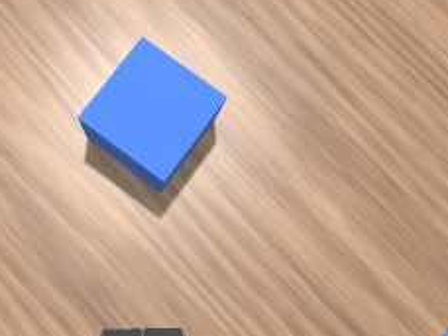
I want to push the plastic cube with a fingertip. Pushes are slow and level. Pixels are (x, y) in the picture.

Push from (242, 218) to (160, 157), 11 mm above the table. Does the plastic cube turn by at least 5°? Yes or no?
Yes
